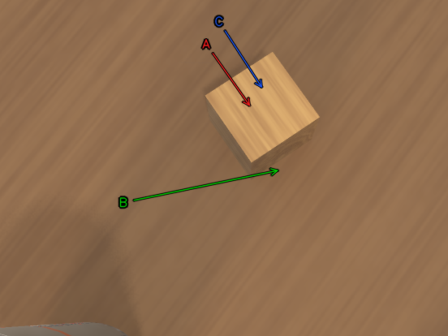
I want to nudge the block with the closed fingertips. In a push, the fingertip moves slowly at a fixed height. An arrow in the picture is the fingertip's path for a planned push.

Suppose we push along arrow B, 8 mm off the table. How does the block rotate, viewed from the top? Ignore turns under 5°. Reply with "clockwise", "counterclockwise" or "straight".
counterclockwise
